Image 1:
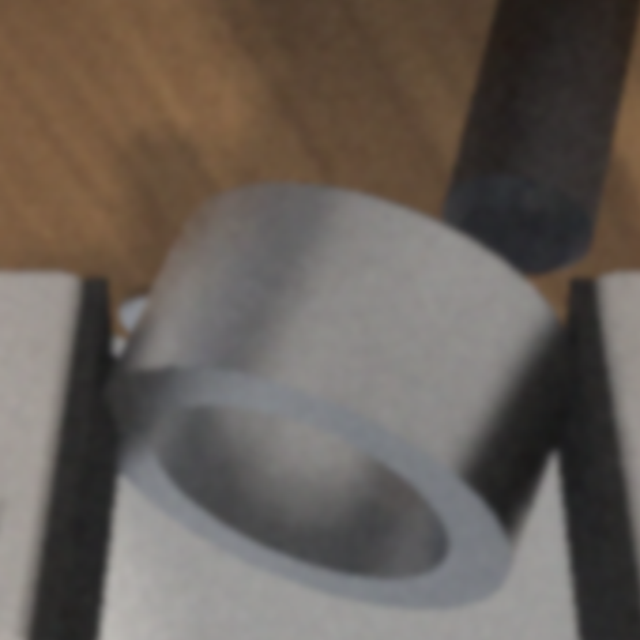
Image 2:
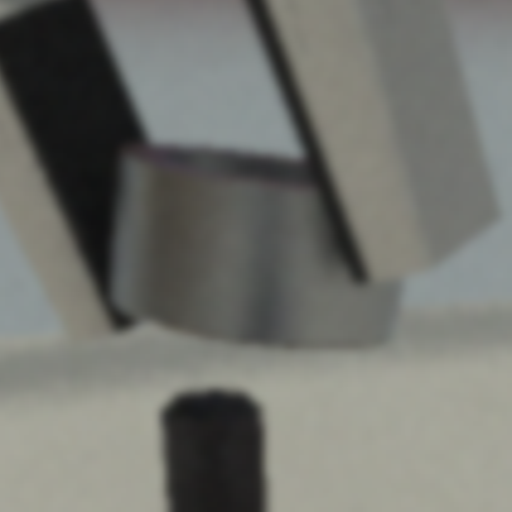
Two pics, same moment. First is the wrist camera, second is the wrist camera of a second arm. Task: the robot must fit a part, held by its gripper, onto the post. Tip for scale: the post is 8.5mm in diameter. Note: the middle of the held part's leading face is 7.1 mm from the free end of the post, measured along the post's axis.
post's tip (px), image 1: [513, 241]
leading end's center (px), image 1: [376, 314]
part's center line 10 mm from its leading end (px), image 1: [308, 473]
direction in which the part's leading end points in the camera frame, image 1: [0.35, -0.81, 0.47]
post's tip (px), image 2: [211, 396]
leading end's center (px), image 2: [255, 316]
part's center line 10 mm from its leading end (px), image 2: [268, 186]
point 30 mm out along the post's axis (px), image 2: [188, 5]
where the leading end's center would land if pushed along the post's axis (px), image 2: [260, 406]
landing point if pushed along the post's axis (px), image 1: [405, 210]
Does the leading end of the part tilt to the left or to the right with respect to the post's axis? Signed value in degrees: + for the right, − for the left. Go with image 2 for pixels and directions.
-8
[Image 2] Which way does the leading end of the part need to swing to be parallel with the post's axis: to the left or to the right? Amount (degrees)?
8° right
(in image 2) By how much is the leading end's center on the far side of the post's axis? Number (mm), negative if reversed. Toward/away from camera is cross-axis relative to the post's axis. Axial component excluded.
-4.7
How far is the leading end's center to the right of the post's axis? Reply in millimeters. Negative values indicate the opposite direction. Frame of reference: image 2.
3.9
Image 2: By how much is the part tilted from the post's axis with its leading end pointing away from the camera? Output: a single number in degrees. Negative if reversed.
2
